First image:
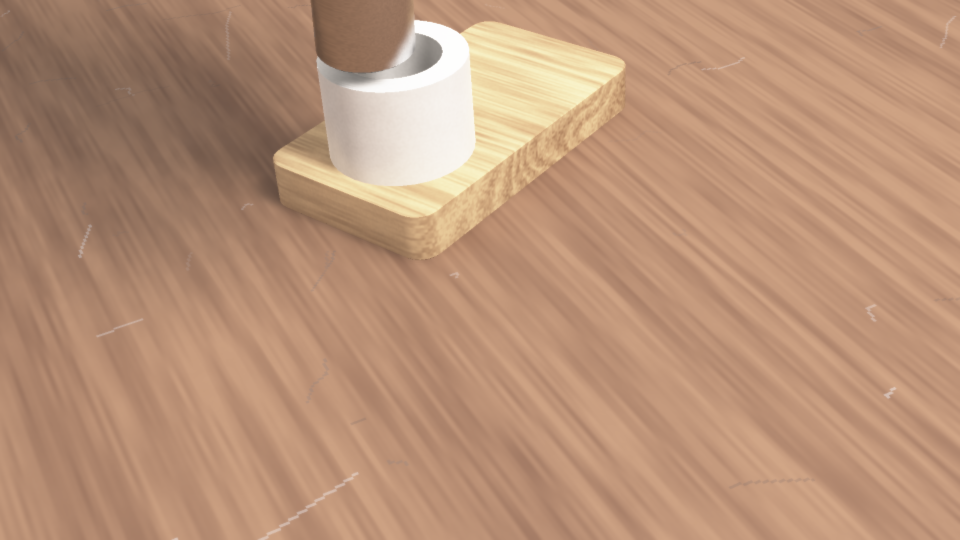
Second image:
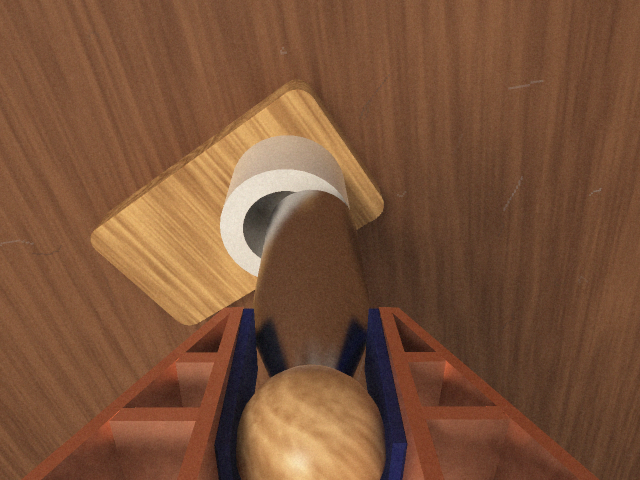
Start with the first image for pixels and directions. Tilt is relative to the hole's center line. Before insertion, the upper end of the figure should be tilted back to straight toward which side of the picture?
Left

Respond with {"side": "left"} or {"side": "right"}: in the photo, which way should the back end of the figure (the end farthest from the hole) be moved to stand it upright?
{"side": "left"}

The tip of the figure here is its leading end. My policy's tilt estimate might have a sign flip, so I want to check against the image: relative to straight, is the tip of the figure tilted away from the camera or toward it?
The tip is tilted away from the camera.

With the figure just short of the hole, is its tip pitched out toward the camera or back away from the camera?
Back away from the camera

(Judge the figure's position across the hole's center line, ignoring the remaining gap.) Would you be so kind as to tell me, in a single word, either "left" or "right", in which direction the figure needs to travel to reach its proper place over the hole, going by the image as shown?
right

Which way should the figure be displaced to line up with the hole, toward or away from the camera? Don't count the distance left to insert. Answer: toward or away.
away

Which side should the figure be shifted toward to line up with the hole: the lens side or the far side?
the far side

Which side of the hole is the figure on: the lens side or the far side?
the lens side
